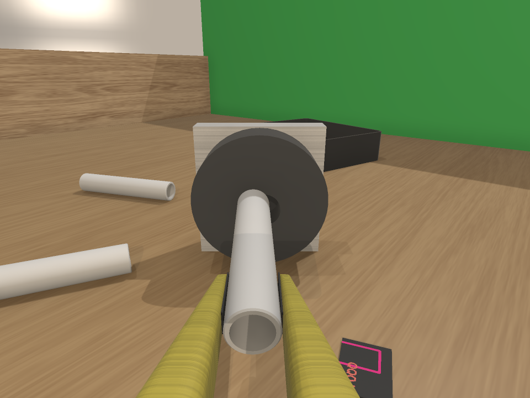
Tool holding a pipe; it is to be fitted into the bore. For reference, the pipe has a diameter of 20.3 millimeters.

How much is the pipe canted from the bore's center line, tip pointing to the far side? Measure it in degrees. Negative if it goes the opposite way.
-1
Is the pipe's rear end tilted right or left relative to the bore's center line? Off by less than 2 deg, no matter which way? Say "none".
none
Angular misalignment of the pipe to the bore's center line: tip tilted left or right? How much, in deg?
1 deg left
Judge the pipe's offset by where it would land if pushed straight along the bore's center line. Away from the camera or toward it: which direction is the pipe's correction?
Away from the camera.
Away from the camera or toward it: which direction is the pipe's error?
Toward the camera.
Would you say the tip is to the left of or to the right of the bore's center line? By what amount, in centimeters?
0.68 cm left
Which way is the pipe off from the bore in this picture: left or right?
left
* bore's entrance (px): [263, 210]
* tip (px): [253, 204]
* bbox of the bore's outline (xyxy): [247, 194, 280, 225]
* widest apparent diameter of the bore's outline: 33 px
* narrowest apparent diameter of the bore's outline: 31 px
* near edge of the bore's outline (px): [264, 194]
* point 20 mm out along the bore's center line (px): [263, 223]
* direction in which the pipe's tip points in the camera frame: [-0.02, -0.38, 0.93]
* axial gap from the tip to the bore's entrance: 0.15 cm
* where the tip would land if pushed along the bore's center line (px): [253, 203]
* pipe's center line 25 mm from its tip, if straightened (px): [252, 220]
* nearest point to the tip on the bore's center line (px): [263, 211]
